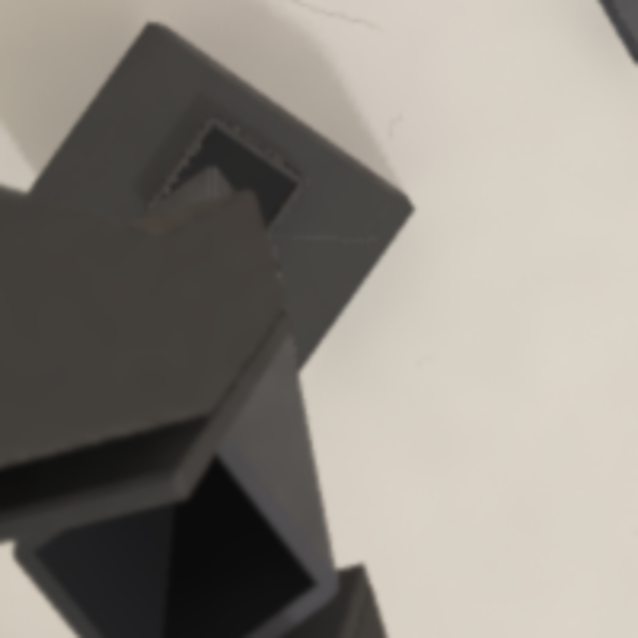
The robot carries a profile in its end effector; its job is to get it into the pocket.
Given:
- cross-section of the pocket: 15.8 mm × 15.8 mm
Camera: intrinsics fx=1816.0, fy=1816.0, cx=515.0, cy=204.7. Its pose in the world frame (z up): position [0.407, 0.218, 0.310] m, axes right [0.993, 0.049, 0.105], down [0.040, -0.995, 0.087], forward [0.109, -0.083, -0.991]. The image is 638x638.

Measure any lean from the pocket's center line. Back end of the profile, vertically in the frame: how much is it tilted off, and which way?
3°, down

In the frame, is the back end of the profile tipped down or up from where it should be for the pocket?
down

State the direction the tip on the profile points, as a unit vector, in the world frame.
[-0.06, 0.04, -1.00]

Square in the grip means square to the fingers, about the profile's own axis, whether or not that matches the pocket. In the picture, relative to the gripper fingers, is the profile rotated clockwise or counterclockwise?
It's rotated counterclockwise.

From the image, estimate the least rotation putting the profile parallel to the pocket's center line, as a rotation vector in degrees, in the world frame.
[-2, -3, 0]

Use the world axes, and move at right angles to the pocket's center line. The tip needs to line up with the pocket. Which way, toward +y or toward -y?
+y

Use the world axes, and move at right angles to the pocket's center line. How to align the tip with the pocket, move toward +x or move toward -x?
+x

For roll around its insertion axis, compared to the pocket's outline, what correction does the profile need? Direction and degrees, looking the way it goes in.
Counterclockwise 19°

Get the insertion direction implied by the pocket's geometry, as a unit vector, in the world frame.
[0.00, 0.00, -1.00]

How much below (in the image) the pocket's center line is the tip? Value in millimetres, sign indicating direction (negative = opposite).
4

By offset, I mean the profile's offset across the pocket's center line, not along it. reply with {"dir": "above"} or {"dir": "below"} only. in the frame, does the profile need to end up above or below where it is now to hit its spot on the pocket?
{"dir": "above"}

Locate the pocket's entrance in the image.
(226, 196)

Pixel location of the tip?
(201, 239)

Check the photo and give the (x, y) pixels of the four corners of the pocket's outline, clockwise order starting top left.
(213, 124), (299, 184), (239, 268), (153, 209)

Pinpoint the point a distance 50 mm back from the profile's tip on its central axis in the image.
(196, 306)

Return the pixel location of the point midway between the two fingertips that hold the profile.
(201, 477)

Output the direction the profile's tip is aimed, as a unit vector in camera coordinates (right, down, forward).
[-0.16, -0.13, 0.98]

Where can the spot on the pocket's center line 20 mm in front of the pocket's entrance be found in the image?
(219, 208)

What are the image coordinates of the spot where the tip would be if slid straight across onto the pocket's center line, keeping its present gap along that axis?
(215, 213)

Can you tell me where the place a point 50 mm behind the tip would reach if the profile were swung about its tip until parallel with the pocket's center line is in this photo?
(171, 287)

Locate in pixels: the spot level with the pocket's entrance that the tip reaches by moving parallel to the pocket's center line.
(213, 220)
